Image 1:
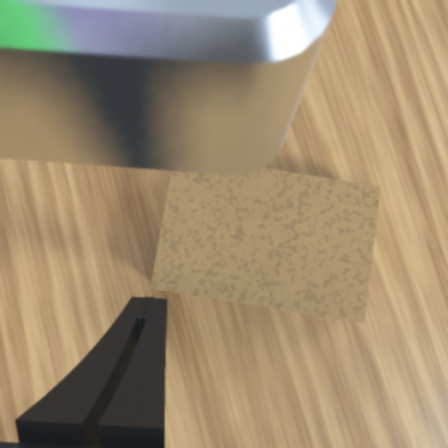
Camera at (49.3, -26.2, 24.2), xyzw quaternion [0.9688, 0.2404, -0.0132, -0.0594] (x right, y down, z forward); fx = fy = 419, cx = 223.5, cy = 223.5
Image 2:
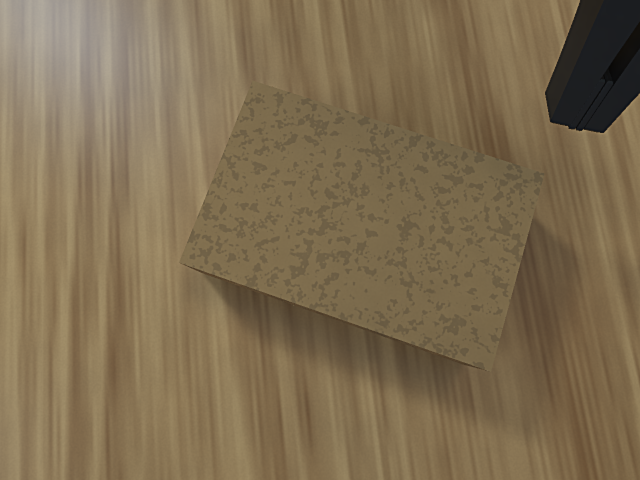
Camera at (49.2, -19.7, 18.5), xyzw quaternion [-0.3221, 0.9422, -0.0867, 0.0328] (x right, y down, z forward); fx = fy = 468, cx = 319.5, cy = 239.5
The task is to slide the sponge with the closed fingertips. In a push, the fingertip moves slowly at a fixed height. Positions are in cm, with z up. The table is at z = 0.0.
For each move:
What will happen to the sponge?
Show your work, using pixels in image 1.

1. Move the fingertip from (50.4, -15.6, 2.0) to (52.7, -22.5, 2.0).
Center of mass: (264, 239)
Path: (330, 114) to (313, 242)
Looking along the push, its line passes 2.6 cm left of the center of mass.
Pushing on the left turns it clockwise.
Answer: It slides, and turns clockwise by about 30° (seen from above).
